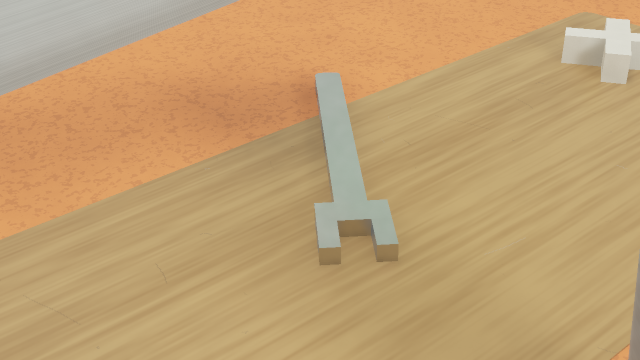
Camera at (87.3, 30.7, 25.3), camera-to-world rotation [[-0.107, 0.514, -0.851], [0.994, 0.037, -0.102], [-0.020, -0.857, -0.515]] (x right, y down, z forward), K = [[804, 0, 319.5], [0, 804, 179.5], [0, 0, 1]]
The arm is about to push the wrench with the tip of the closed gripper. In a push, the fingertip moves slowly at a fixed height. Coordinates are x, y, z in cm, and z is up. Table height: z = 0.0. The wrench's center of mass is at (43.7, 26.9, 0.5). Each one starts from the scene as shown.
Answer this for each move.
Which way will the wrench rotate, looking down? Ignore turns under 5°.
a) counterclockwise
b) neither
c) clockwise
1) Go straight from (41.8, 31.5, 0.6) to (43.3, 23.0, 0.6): a
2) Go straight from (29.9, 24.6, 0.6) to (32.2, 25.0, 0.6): b
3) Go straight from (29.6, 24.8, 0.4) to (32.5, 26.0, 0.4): b
